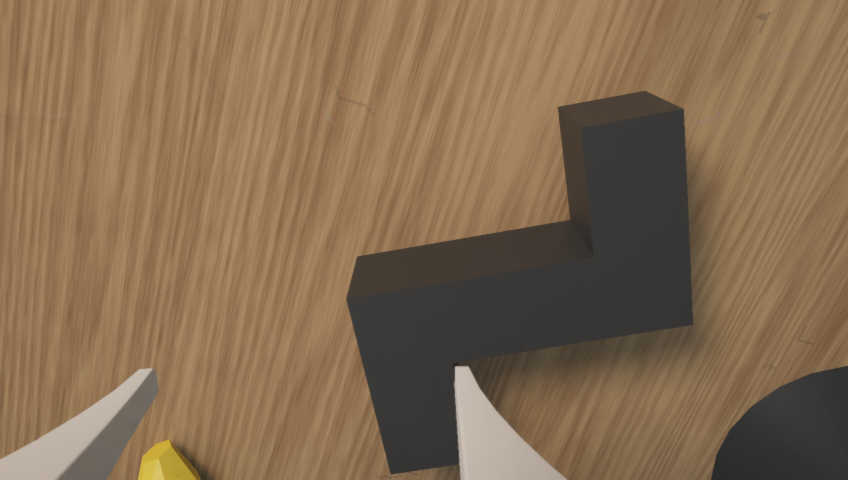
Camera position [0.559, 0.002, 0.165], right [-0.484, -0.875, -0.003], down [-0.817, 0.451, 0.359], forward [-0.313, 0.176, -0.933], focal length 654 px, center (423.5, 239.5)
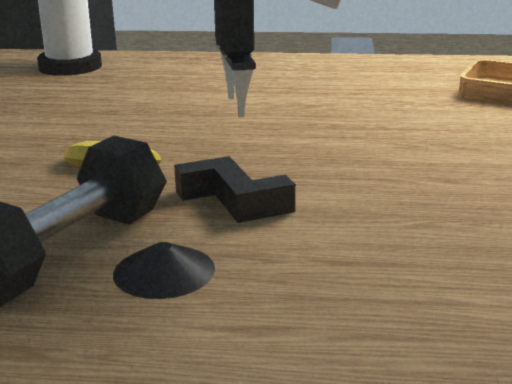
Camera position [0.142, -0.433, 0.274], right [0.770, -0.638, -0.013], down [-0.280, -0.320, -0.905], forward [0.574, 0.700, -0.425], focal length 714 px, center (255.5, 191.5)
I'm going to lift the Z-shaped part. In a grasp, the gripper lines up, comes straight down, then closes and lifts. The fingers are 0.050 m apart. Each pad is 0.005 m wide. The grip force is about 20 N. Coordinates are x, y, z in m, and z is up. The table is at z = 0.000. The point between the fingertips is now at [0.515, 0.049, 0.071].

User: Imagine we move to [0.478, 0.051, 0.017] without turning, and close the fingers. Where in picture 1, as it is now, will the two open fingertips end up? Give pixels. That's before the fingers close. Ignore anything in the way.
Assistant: [316, 372] and [506, 371]

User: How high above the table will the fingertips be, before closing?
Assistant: 0.017 m

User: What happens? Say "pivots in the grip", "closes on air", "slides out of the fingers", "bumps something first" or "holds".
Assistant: holds

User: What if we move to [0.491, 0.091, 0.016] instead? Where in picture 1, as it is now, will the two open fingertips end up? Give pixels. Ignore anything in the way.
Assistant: [165, 396] and [351, 395]

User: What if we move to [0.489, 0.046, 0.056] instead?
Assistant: [279, 428] and [528, 426]

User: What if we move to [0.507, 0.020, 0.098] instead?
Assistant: [303, 456] and [701, 453]

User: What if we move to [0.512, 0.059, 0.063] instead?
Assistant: [144, 386] and [415, 384]
